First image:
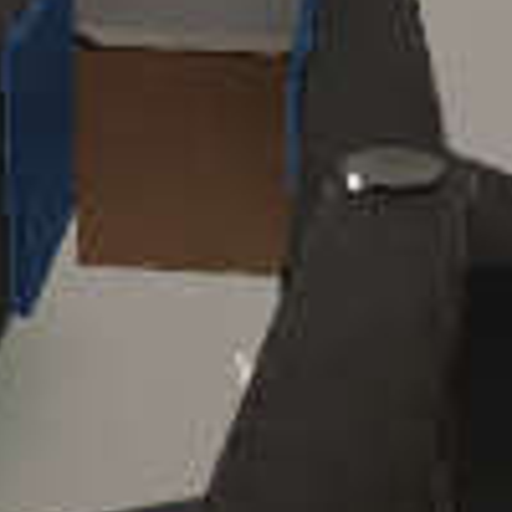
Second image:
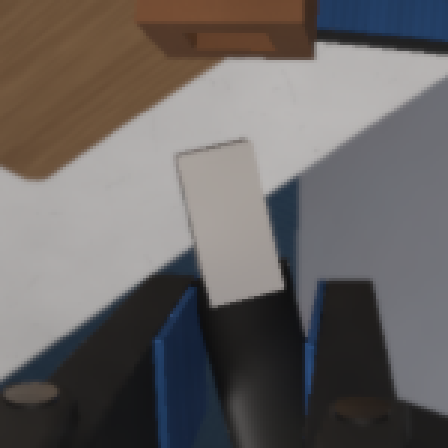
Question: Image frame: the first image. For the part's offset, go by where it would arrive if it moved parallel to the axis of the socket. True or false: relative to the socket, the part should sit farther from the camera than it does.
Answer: False
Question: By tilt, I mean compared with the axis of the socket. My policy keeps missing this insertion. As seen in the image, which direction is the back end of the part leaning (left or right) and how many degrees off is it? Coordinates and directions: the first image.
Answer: Right, 14 degrees
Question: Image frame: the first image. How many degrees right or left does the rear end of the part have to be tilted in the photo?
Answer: 14° left.
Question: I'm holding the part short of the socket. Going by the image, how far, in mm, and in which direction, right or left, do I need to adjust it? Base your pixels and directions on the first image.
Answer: 7 mm, left
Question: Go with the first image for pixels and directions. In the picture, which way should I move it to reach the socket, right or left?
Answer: left
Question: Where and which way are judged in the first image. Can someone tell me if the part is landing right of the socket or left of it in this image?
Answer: It's landing right of it.
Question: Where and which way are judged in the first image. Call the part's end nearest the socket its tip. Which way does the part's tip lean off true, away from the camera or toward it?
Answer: Away
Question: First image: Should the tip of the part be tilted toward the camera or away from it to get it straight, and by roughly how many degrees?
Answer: Toward the camera, 14°
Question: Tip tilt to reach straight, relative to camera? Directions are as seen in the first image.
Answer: 14° toward the camera.
